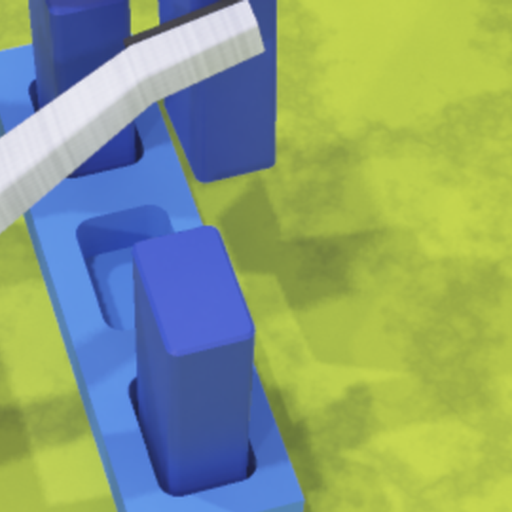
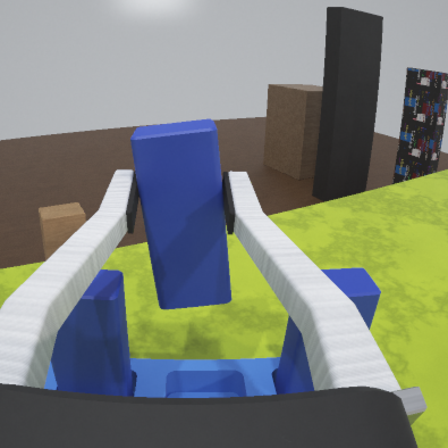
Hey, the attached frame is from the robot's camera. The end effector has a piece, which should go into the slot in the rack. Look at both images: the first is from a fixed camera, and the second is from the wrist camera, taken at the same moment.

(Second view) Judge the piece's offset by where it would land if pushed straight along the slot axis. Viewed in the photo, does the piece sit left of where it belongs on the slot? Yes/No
Yes
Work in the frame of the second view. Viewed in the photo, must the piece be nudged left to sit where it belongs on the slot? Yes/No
No
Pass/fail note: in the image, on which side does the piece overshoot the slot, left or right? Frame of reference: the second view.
Left
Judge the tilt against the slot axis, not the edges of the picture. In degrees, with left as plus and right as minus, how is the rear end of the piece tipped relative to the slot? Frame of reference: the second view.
+7.5°
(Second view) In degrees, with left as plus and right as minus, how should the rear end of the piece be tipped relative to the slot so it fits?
-7.5°
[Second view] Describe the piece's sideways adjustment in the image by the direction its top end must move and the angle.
Right, 7.5°
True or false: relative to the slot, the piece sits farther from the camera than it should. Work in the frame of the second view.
True
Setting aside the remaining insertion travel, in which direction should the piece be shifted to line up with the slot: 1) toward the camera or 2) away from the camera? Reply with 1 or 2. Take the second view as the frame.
1
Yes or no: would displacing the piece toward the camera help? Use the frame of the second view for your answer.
Yes
